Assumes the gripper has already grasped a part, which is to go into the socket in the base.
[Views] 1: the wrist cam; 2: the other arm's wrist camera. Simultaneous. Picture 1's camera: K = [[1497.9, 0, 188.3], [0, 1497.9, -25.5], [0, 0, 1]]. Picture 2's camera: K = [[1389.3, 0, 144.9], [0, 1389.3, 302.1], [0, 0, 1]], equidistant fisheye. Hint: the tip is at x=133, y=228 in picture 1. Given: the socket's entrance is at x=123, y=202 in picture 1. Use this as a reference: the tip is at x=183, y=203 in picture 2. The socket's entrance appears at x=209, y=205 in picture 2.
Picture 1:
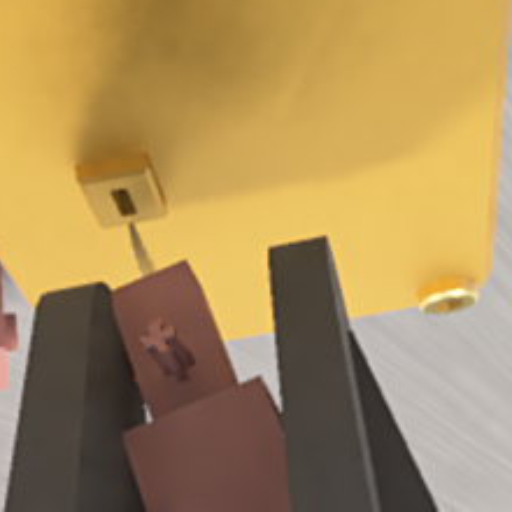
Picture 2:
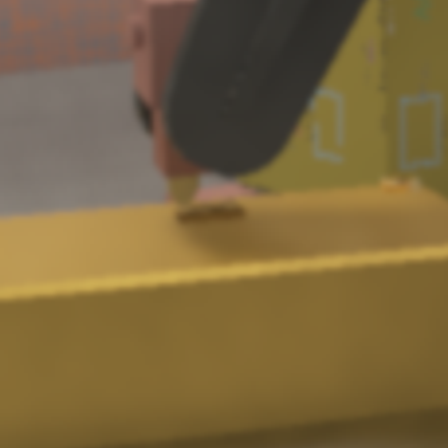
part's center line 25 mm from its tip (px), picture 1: x=232, y=498
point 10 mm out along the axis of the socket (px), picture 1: x=137, y=311
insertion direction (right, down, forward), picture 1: [-0.13, -0.83, 0.54]
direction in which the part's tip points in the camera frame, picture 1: [-0.34, -0.78, 0.53]
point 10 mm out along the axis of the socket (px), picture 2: x=206, y=144
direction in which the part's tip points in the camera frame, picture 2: [0.03, 0.89, 0.46]
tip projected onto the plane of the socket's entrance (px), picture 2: x=183, y=208
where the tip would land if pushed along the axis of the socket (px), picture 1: x=132, y=220

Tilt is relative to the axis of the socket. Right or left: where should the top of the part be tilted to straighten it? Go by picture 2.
left

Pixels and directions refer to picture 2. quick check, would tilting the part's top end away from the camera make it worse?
no

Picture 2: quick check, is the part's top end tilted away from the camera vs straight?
no

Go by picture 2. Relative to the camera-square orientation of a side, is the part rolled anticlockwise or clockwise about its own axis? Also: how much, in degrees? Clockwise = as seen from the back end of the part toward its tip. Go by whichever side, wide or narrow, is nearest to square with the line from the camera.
Unclear from this view: somewhere between 5° clockwise and 49° anticlockwise. I'd look again from closer, or from another side.

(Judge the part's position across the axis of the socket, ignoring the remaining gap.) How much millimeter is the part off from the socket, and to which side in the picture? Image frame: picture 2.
4.1 mm to the left

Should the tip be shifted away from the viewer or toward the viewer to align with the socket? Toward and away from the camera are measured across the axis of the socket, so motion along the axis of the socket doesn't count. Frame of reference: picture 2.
away

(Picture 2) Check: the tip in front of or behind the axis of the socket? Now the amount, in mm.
in front, 0.8 mm
